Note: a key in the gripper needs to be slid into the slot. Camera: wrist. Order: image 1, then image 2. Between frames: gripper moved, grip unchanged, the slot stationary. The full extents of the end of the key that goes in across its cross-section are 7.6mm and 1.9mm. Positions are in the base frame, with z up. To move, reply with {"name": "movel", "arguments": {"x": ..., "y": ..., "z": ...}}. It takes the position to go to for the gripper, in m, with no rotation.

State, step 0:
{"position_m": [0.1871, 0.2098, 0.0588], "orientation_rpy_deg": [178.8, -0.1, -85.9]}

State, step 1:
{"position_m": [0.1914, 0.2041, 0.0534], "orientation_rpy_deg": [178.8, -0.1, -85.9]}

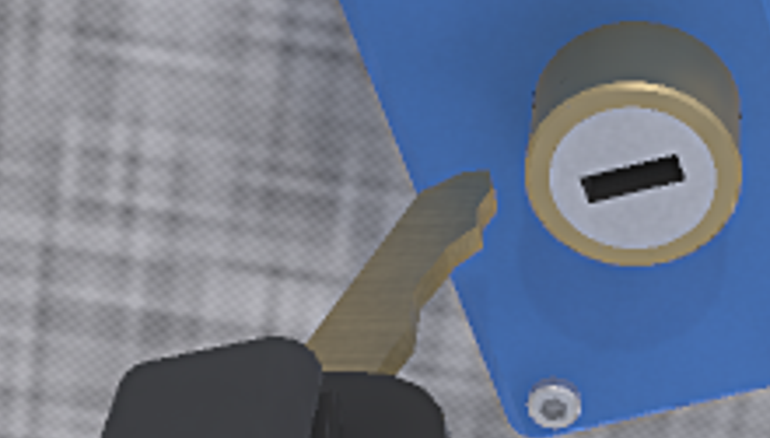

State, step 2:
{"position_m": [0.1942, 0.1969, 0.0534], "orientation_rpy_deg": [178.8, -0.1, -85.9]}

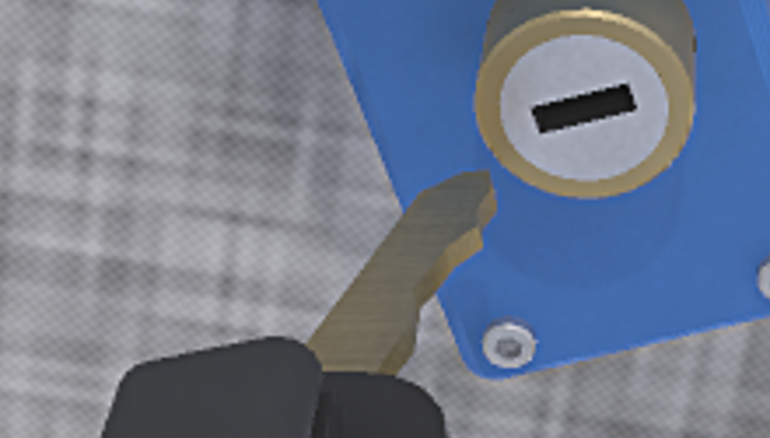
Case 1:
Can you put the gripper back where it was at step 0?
{"name": "movel", "arguments": {"x": 0.1871, "y": 0.2098, "z": 0.0588}}

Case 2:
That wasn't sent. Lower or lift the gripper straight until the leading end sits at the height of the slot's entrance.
{"name": "movel", "arguments": {"x": 0.1942, "y": 0.1969, "z": 0.0518}}

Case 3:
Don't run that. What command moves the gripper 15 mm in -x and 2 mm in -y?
{"name": "movel", "arguments": {"x": 0.1792, "y": 0.1949, "z": 0.0534}}

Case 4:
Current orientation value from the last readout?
[178.8, -0.1, -85.9]
